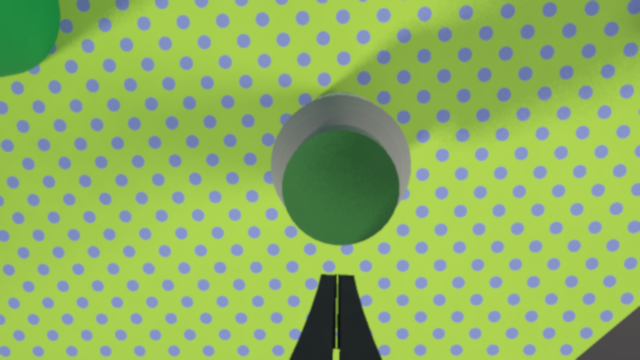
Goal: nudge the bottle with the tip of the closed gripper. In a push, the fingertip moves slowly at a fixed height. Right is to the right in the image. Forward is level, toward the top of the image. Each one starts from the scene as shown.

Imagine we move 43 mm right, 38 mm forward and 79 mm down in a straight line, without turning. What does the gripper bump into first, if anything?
The bottle

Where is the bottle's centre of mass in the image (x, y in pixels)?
(340, 154)

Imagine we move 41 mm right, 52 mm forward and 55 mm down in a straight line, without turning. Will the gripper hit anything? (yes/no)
yes
